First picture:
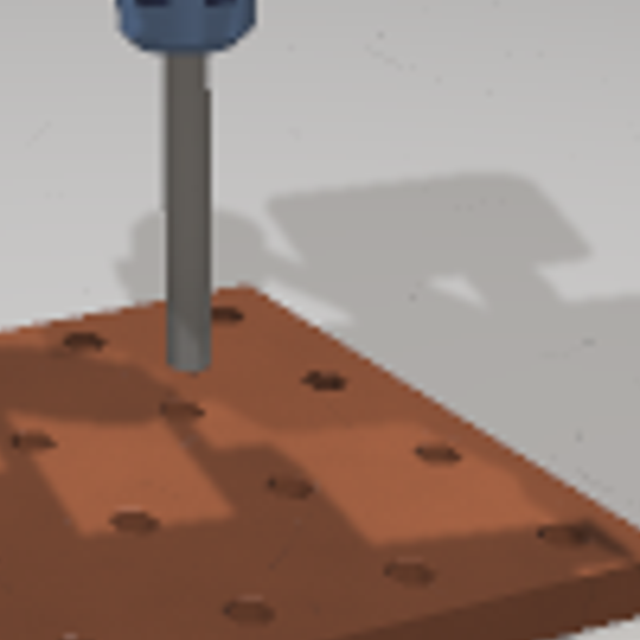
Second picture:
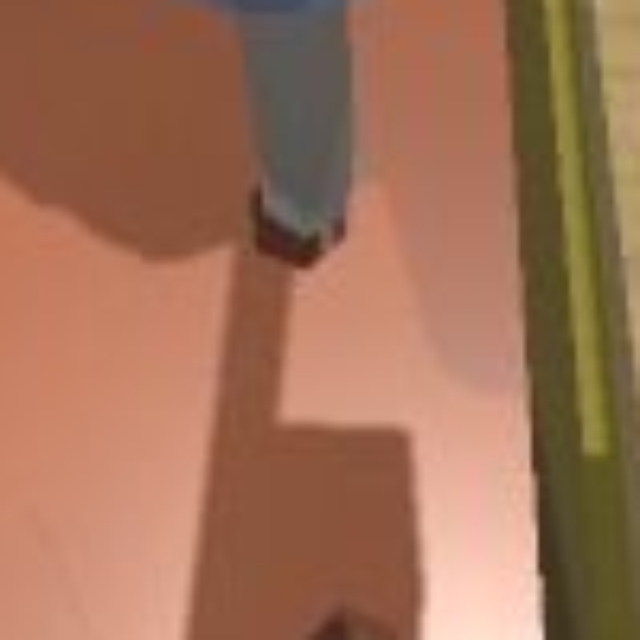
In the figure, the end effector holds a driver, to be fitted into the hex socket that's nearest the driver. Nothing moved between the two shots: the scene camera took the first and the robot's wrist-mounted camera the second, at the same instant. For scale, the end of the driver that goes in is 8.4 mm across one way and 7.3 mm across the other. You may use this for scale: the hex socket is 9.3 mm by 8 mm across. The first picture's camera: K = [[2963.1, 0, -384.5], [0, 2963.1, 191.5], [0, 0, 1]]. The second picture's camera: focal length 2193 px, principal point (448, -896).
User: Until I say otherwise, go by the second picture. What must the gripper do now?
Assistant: Tilt the driver's top 3 deg right and 5 deg down in the image, pivoting on its bottom. Roll it 11 deg counterclockwise, as seen from its top. Shift the driver 0.7 mm left. Then push it straight in.

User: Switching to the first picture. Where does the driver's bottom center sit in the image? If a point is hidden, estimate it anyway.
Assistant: (189, 366)

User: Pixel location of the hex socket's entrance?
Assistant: (181, 410)

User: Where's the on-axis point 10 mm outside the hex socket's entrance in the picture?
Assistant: (186, 362)

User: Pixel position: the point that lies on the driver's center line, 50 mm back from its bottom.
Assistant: (186, 113)

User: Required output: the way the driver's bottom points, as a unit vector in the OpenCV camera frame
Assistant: [0.07, 0.95, 0.31]

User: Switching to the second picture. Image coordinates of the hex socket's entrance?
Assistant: (298, 212)

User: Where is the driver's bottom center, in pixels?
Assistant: (308, 188)

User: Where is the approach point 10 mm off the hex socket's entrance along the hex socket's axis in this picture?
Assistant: (301, 183)

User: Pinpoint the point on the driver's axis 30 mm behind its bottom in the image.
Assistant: (295, 49)

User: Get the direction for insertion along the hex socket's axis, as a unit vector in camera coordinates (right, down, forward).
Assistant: [-0.07, 0.64, 0.77]

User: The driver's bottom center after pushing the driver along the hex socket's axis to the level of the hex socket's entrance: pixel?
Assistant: (306, 215)

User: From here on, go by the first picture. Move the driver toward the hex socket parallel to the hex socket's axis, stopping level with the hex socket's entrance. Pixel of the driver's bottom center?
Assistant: (185, 410)
